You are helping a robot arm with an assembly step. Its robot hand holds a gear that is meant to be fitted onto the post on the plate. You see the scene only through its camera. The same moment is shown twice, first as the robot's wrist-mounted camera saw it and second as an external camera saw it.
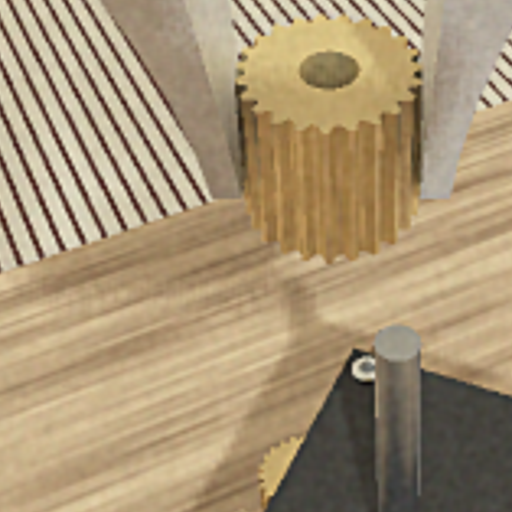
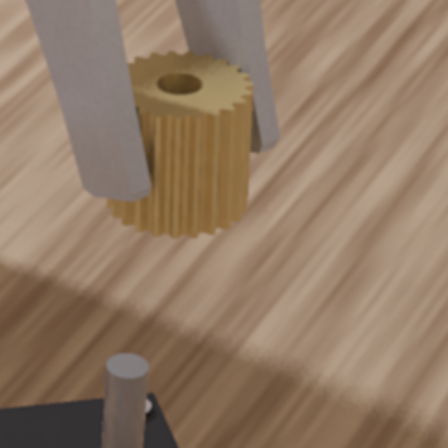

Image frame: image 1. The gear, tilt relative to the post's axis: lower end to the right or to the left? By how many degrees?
1.2 degrees left

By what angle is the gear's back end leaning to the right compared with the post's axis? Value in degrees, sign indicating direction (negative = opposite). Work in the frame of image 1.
1.2

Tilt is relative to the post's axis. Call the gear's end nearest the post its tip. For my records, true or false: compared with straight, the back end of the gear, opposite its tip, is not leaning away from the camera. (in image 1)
True

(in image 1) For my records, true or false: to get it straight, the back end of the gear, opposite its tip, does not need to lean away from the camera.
False

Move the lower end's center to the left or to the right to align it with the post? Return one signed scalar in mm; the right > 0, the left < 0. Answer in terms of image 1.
8.8

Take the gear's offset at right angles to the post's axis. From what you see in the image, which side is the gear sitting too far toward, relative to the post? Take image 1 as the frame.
The left
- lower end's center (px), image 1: (332, 199)
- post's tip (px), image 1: (397, 342)
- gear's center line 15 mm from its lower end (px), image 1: (330, 116)
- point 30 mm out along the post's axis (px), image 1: (396, 196)
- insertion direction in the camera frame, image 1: [0.02, 0.77, 0.64]
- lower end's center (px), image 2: (176, 201)
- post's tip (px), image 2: (127, 365)
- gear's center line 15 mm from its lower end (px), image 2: (178, 124)
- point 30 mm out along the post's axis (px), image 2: (137, 219)
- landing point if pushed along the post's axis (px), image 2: (165, 348)
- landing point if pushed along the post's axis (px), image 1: (340, 346)
